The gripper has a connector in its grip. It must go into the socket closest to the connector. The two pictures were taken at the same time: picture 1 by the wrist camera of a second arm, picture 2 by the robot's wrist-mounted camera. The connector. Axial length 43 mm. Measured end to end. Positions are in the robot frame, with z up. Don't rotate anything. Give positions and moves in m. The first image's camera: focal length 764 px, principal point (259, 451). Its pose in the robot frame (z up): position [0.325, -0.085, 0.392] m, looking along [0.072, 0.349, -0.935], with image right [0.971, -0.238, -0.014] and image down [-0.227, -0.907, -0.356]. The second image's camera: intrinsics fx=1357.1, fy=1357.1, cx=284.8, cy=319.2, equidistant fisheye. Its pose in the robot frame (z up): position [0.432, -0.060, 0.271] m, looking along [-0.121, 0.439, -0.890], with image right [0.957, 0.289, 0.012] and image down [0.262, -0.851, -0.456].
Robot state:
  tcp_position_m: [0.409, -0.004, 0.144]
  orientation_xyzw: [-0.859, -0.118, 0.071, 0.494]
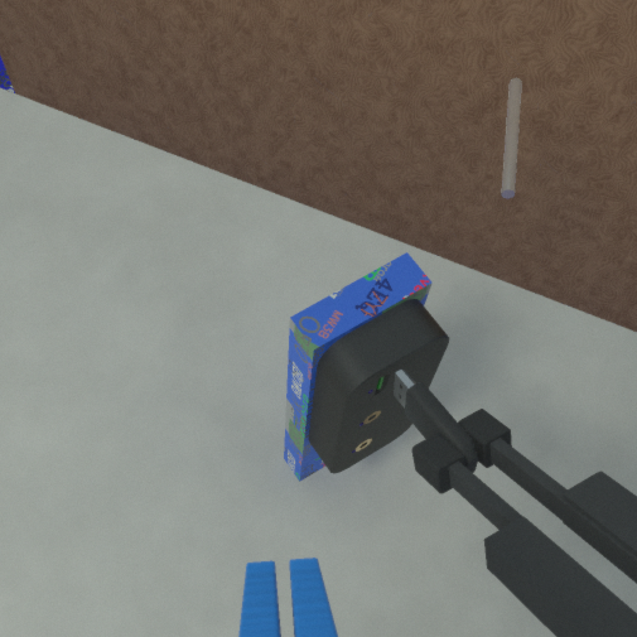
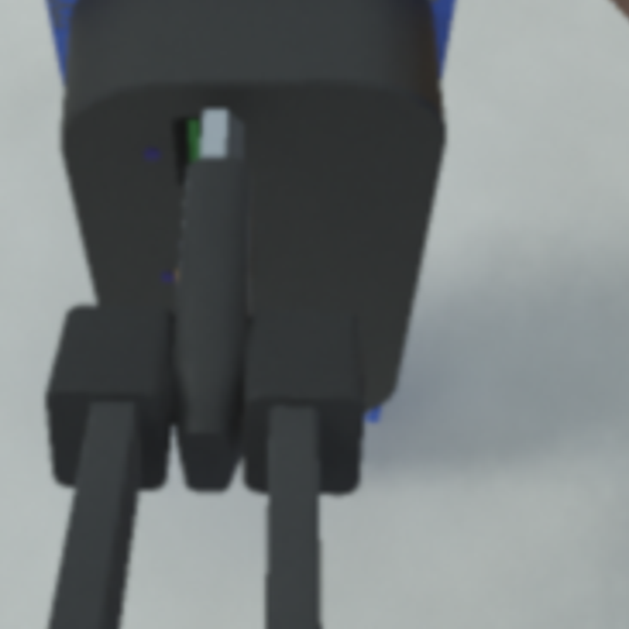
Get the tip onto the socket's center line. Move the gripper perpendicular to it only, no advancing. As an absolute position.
[0.405, -0.005, 0.138]
